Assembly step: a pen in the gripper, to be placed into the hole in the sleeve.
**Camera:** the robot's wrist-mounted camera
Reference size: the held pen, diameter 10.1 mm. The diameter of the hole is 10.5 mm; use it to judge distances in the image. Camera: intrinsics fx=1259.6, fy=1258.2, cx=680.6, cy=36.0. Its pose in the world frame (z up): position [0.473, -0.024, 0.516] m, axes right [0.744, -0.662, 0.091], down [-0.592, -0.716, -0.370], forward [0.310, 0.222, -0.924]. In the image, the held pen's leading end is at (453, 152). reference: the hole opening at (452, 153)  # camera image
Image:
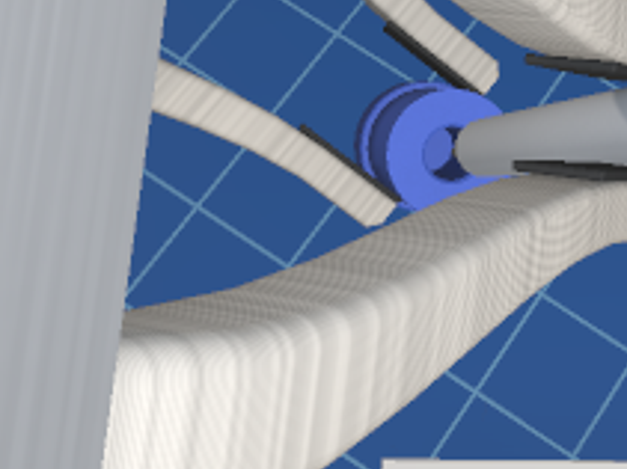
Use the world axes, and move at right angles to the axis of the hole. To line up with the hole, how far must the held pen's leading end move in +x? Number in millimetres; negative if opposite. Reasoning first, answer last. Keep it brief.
Move right ≈ 2.0 mm, along [0.80, -0.54, -0.26]
Move down in the image ≈ 0.9 mm, along [-0.60, -0.72, -0.34]
x: 2.0 × 0.8 + 0.9 × -0.6 = 1.1 mm
Answer: +1.1
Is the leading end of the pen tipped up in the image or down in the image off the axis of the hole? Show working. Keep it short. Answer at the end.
Leading end at (453, 152)
50 mm back along its center line: (541, 139)
If it were straight, that would be at (518, 170)
The difference has a component of 30.7 px up in the image
At about 6.67 px/mm, that's 30.7 / 6.67 = 4.6 mm
Its tail end leans asin(4.6 / 50) = 5° that way, so its leading end points down in the image
Answer: down
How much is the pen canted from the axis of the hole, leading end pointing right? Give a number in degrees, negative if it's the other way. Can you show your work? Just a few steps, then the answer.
Leading end at (453, 152)
50 mm back along its center line: (541, 139)
If it were straight, that would be at (518, 170)
The difference has a component of 23.5 px right
At about 6.5 px/mm, that's 23.5 / 6.5 = 3.6 mm
Its tail end leans asin(3.6 / 50) = 4° that way, so its leading end points left
Answer: -4
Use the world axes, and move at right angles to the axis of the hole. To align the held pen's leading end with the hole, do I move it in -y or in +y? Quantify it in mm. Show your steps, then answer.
Move right ≈ 2.0 mm, along [0.80, -0.54, -0.26]
Move down in the image ≈ 0.9 mm, along [-0.60, -0.72, -0.34]
y: 2.0 × -0.54 + 0.9 × -0.72 = -1.7 mm
Answer: -y, 1.7 mm
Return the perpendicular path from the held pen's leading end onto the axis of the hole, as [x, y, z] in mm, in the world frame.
[1.0, -1.7, -0.8]
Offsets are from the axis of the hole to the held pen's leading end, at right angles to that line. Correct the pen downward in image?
Yes
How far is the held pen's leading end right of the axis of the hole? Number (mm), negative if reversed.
-2.0
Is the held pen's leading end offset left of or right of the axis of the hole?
left
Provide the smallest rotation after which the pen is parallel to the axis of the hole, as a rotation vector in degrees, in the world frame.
[2, -6, -3]
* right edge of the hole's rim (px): (479, 153)
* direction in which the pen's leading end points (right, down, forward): [-0.43, 0.12, 0.90]
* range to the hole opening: 25.0 cm
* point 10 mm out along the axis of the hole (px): (462, 156)
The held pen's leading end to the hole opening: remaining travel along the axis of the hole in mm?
Can't tell exactly when looking along the axis: roughly 8 to 34 mm. A look from the side would settle it.
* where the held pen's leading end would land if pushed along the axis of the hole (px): (442, 149)
